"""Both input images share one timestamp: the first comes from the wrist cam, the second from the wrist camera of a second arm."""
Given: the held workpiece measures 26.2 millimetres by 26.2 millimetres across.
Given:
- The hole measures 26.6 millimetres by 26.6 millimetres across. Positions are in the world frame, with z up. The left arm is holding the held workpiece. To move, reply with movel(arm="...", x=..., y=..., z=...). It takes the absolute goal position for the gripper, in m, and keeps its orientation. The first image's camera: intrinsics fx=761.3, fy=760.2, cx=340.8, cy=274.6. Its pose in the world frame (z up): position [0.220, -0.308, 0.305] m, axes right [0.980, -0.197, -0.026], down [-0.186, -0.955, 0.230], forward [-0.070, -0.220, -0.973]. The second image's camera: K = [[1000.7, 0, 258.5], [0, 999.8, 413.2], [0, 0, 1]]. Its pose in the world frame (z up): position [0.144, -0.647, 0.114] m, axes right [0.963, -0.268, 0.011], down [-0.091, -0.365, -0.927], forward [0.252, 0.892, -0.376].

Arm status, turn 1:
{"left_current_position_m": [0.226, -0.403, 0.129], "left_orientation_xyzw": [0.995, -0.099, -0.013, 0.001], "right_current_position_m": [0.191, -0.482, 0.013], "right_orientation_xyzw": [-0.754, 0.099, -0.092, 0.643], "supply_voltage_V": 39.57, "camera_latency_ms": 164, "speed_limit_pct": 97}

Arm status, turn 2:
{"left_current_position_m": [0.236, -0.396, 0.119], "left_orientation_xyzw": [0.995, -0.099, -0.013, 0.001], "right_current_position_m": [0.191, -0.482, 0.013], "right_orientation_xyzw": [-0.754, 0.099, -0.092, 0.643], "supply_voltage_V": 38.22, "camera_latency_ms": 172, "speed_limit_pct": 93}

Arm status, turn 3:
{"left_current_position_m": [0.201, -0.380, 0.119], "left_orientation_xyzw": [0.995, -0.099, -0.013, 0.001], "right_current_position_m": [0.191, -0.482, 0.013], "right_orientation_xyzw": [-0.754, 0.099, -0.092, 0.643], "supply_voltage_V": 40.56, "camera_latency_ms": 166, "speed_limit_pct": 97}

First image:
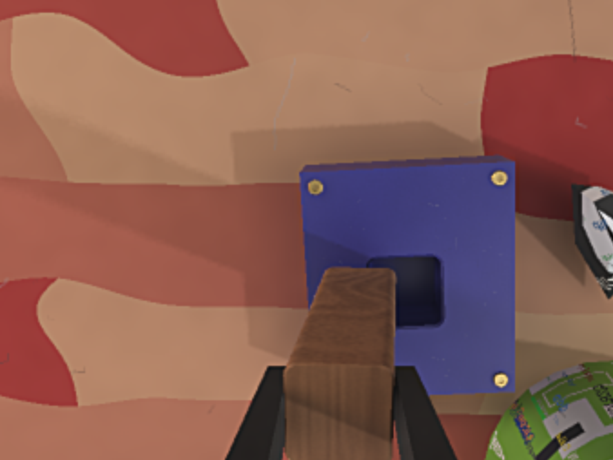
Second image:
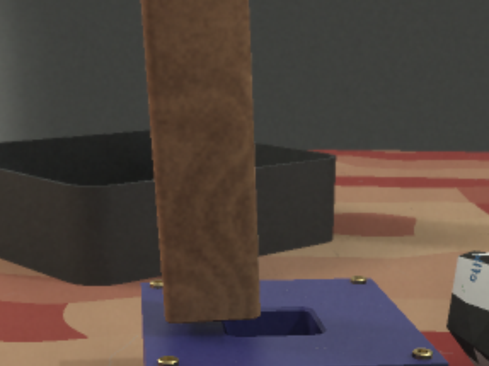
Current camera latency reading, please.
166 ms
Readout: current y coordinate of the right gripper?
-0.482 m
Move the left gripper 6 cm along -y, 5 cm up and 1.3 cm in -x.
movel(arm="left", x=0.188, y=-0.440, z=0.169)
